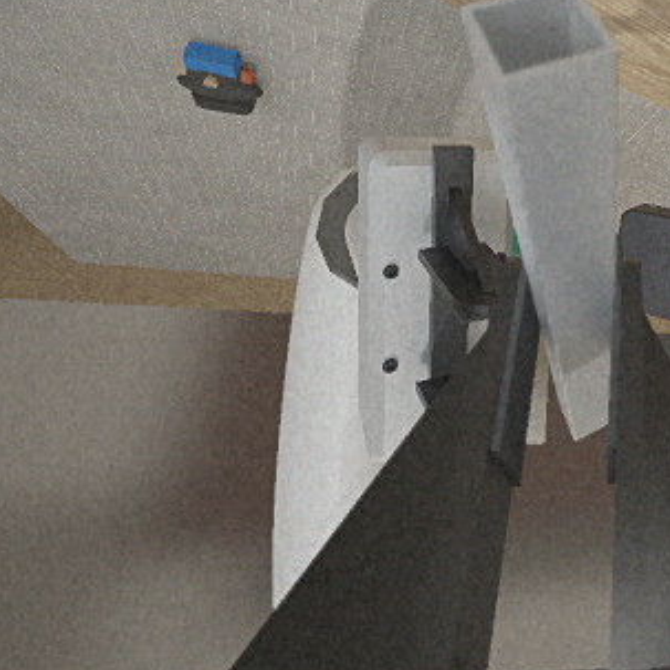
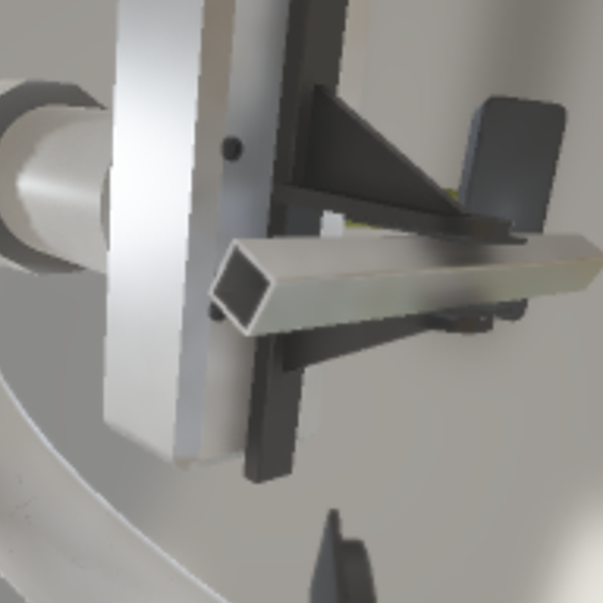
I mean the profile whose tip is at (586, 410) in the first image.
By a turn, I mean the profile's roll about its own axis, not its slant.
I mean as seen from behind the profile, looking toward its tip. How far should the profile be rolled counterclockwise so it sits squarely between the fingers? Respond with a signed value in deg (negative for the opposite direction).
-27
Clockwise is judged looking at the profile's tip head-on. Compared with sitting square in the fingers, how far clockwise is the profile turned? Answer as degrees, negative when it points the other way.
+27
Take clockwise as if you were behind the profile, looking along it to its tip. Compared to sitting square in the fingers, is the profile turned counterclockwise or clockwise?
counterclockwise
